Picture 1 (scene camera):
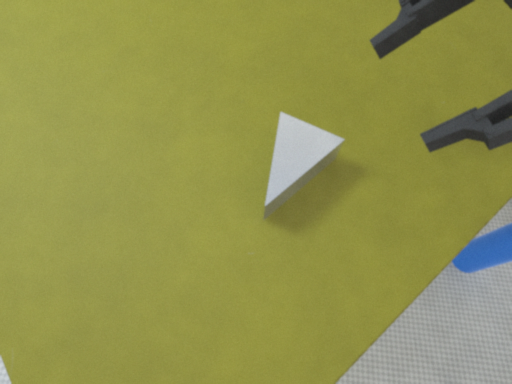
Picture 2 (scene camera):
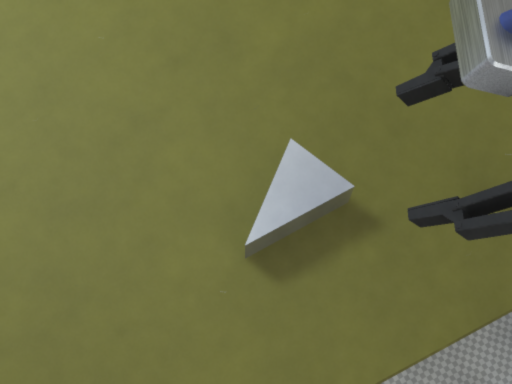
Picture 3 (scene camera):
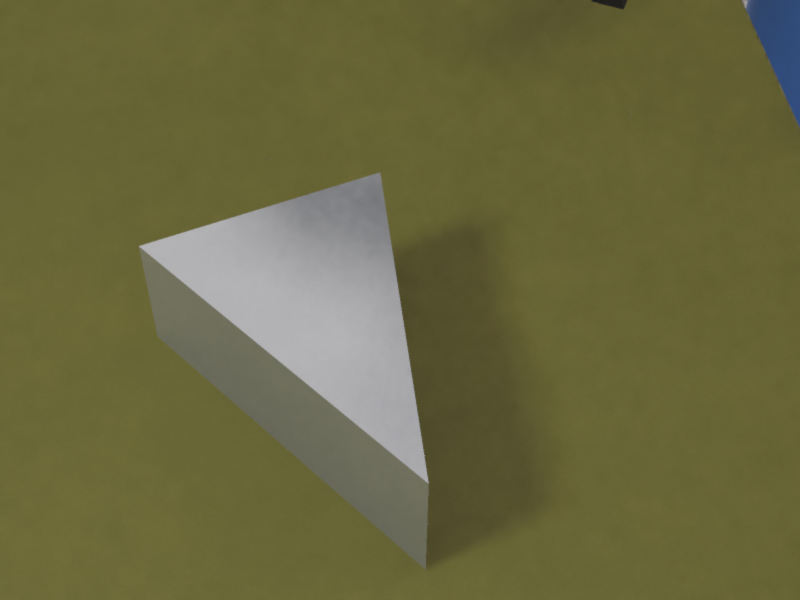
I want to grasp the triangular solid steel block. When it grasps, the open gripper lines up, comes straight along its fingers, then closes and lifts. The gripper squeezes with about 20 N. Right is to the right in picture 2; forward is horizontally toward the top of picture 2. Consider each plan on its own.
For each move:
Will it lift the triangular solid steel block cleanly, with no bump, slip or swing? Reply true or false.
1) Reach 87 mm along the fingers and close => false
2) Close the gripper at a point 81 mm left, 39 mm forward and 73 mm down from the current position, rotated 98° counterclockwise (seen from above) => false
